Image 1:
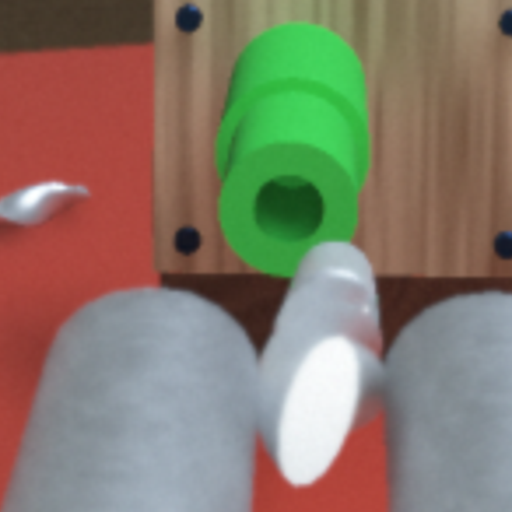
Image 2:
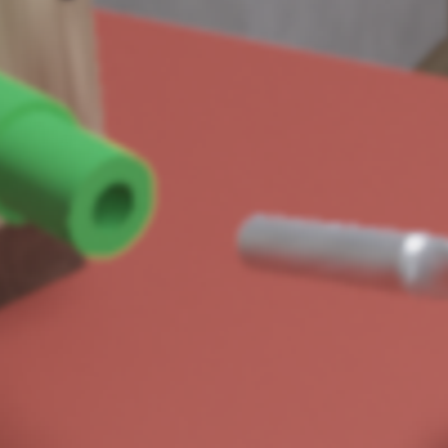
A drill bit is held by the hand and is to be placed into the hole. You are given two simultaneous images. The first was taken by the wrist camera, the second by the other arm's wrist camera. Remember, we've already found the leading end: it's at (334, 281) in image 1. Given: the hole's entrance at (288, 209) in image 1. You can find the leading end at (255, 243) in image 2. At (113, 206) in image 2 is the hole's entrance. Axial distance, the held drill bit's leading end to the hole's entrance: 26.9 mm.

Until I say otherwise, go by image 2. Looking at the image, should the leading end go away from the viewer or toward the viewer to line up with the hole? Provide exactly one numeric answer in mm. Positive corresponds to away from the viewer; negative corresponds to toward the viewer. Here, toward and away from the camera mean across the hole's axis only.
-3
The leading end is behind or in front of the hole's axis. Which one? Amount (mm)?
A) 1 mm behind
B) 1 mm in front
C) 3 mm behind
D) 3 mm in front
C
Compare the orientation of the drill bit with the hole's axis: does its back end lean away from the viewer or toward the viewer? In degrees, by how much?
toward, 13 degrees
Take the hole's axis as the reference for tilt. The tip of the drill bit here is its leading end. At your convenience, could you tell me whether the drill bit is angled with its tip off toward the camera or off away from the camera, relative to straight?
Away
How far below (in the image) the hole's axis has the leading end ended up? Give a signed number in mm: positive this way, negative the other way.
-5
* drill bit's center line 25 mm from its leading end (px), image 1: (331, 305)
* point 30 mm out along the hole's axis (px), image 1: (281, 309)
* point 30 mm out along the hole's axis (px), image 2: (242, 276)
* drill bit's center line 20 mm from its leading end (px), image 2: (343, 255)
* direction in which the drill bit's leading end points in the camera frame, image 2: [-0.65, -0.13, 0.75]
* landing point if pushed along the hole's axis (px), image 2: (140, 183)
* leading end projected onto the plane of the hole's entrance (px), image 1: (334, 194)
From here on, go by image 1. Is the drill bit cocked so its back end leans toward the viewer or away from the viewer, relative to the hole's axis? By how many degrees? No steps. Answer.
toward, 17 degrees
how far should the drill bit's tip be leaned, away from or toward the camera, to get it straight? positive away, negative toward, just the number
-17°
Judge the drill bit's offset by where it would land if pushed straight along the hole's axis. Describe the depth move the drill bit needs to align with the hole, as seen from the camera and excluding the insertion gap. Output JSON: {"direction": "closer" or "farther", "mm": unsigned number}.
{"direction": "farther", "mm": 2}
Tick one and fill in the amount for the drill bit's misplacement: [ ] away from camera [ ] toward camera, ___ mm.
Toward camera, 2 mm
